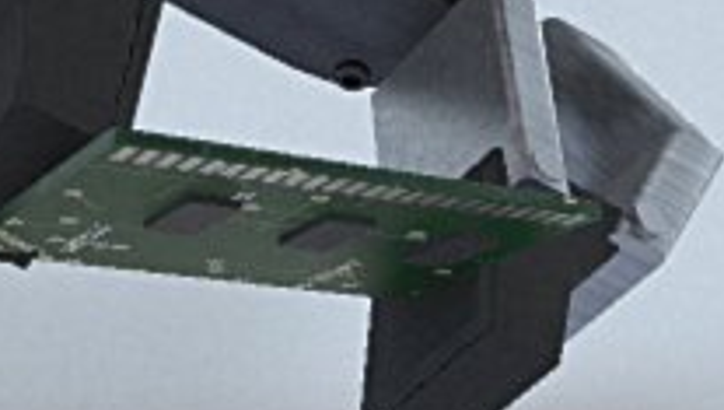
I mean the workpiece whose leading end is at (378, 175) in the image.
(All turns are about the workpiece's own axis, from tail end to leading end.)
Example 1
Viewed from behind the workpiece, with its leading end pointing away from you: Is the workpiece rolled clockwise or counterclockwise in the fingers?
Clockwise
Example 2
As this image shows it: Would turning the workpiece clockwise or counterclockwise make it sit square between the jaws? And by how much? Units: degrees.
Clockwise, 18°
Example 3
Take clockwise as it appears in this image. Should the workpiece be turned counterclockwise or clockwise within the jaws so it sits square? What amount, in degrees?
Clockwise, 18°
